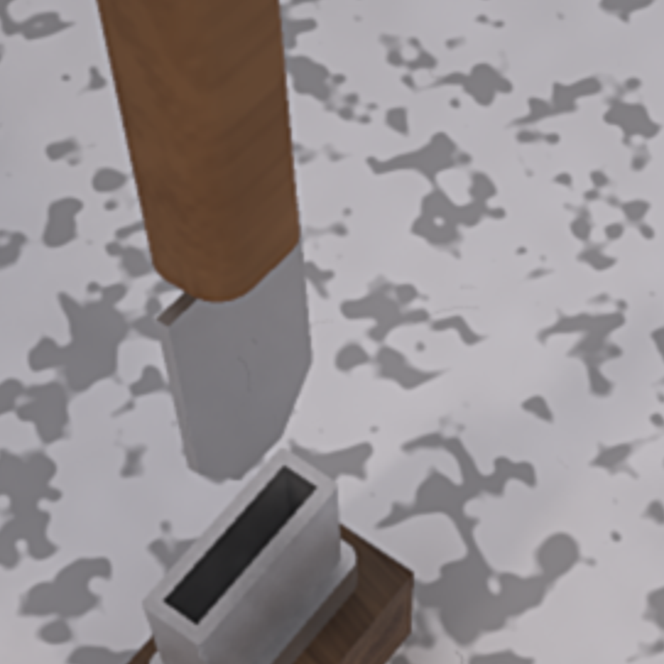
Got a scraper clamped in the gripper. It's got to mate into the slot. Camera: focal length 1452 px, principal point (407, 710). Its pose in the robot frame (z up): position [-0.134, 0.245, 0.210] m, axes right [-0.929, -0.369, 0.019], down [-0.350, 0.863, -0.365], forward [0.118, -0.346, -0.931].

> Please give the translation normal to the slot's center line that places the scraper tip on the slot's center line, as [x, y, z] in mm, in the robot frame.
[0.8, 5.8, 0.0]

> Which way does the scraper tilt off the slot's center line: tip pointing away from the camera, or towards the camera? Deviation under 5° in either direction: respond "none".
Towards

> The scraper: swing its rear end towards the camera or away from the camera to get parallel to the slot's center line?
Towards

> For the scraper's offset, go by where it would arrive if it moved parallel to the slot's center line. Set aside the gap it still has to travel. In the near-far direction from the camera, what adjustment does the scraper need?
Move it nearer the camera.

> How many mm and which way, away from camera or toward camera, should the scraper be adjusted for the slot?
4.5 mm toward the camera.

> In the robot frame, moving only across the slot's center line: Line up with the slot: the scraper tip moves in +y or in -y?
+y

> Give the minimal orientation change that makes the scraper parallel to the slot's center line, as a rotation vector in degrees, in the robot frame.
[-5, -3, 0]

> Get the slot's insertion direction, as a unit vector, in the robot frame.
[0.00, 0.00, -1.00]

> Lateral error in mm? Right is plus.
3.7 mm

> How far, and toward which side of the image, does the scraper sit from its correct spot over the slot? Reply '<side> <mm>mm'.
right 3.7mm
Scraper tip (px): (258, 457)
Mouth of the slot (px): (241, 543)
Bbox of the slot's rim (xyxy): [162, 464, 318, 625]
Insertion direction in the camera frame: [-0.02, 0.36, 0.93]
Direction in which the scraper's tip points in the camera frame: [0.00, 0.47, 0.89]
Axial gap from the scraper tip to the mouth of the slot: 12.1 mm
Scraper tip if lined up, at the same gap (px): (232, 494)
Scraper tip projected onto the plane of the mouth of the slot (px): (265, 507)
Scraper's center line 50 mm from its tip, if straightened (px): (213, 151)
